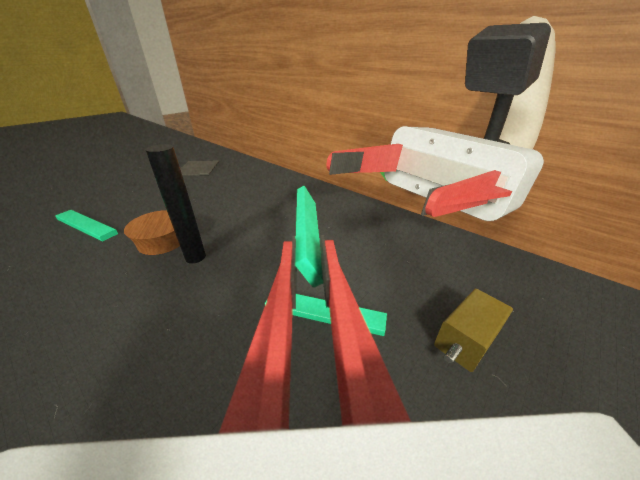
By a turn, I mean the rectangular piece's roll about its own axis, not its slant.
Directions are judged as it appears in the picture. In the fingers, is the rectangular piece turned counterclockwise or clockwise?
counterclockwise
